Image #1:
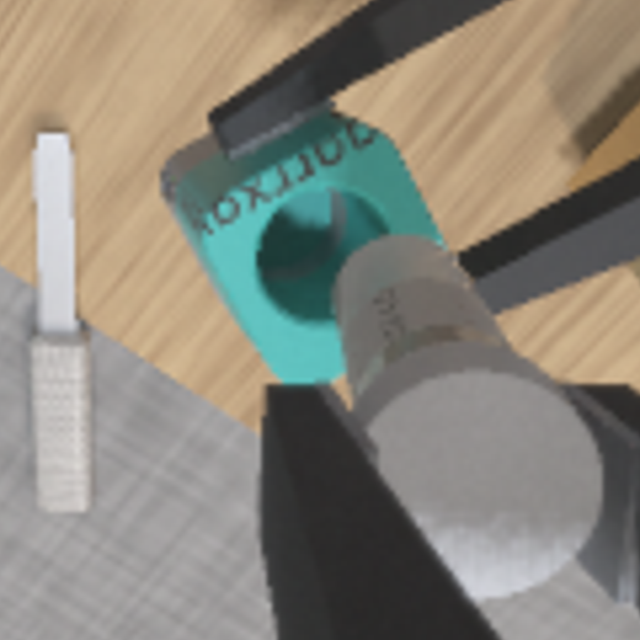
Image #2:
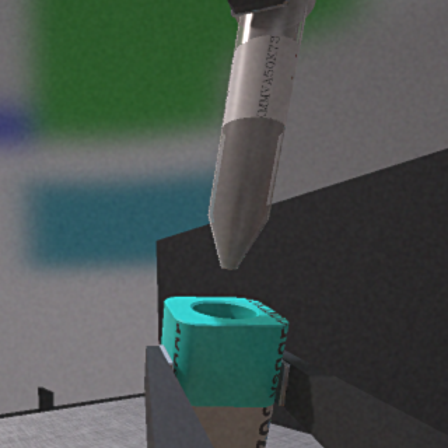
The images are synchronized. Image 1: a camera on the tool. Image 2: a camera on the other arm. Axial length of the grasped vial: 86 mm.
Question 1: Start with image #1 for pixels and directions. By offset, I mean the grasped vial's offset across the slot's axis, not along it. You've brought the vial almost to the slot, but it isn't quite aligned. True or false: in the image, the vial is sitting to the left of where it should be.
False

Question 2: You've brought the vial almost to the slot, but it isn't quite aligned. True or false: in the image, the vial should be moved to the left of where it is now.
True

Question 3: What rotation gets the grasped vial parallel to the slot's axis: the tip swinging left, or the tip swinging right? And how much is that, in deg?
Left, 12°

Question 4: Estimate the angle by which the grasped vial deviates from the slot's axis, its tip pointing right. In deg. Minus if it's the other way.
12

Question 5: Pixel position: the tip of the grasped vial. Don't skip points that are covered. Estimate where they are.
(390, 272)

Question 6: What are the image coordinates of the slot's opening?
(326, 256)

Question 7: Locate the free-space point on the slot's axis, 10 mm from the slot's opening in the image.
(342, 271)

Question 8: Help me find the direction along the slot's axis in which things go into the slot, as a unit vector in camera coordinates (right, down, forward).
[-0.03, -0.26, 0.96]

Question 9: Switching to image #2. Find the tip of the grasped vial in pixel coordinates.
(228, 269)

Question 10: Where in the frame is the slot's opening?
(224, 308)

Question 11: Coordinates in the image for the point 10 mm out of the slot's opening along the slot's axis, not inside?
(227, 280)

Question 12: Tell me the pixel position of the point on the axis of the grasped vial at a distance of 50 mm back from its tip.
(257, 103)

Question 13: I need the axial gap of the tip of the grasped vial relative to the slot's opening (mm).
14.9 mm

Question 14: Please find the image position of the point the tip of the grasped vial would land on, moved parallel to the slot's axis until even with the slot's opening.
(223, 313)

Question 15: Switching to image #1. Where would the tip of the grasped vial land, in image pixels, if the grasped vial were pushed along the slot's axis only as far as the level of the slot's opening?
(362, 250)

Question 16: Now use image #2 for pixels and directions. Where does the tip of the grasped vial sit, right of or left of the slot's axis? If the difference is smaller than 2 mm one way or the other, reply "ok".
ok
